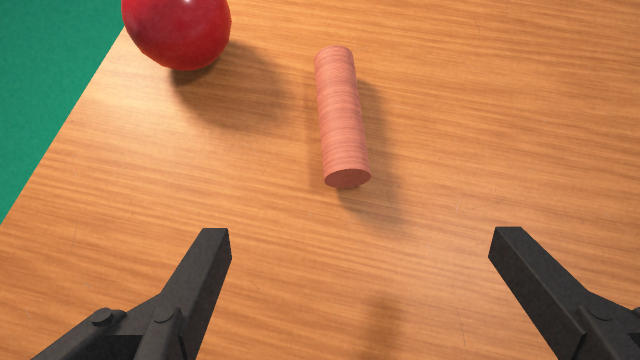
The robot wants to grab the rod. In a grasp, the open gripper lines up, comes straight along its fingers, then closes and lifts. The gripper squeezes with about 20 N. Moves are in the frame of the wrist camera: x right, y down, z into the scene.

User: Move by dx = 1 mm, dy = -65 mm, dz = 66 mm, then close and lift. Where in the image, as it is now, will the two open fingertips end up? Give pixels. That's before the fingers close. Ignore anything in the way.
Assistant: (263, 104) and (434, 103)

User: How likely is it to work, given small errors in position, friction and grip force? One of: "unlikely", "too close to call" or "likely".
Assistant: unlikely
